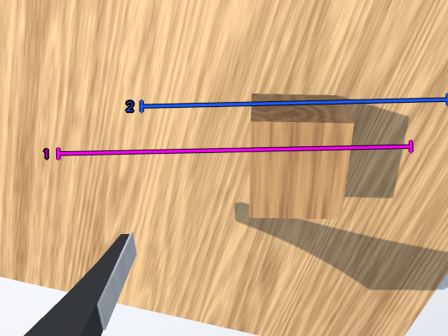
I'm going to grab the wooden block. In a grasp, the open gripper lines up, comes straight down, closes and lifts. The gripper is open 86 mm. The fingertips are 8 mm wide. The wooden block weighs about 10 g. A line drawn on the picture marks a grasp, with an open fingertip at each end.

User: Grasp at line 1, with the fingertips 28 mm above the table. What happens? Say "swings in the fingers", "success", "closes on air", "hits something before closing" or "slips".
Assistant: closes on air
